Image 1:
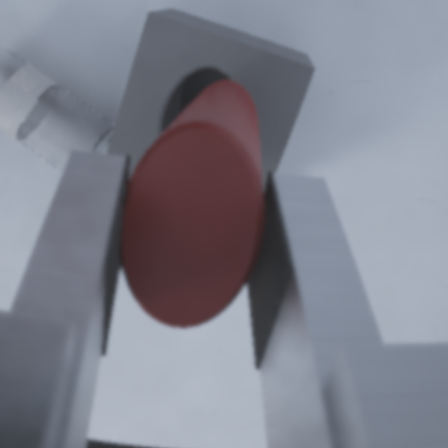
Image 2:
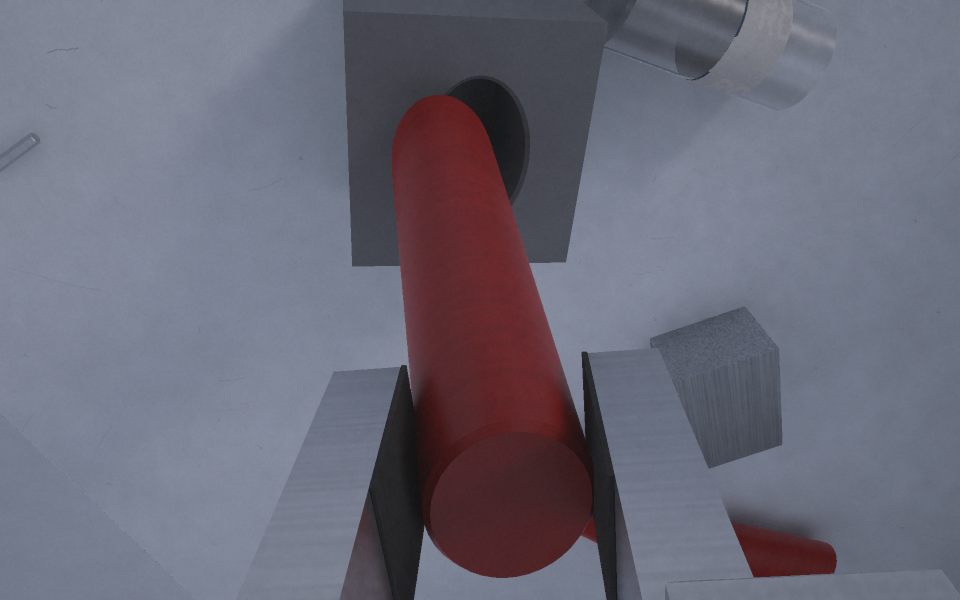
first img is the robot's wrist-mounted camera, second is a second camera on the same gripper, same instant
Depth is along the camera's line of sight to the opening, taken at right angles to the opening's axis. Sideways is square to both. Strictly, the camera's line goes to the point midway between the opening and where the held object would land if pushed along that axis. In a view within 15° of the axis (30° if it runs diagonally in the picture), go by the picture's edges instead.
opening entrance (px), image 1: [198, 123]
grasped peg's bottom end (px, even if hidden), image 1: [221, 136]
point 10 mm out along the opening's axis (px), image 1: [194, 130]
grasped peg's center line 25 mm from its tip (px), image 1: [215, 152]
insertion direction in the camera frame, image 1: [0.18, -0.22, 0.96]
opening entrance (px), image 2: [475, 158]
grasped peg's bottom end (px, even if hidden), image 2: [443, 168]
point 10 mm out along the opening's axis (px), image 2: [482, 176]
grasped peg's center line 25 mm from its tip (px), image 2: [455, 230]
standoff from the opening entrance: 6.0 mm
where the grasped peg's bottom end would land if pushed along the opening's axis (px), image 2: [440, 157]
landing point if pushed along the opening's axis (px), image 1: [222, 132]
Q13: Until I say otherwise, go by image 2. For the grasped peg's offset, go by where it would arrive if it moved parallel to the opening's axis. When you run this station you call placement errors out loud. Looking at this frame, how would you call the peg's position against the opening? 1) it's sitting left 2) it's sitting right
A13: 1
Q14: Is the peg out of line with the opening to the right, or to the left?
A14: left
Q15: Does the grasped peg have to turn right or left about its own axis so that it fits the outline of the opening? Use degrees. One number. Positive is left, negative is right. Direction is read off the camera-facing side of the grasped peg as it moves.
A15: -9.7
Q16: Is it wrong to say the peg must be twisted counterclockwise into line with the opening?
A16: Yes
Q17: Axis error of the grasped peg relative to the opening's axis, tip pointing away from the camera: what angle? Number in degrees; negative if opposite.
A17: -4.9
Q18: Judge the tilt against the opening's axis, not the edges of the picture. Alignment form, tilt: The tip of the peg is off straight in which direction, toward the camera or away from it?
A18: The tip is off straight by 4.9° toward the camera.
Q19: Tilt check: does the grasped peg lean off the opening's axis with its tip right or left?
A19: right
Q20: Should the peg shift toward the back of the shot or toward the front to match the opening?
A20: Toward the back
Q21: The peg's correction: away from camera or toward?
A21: Away from the camera.
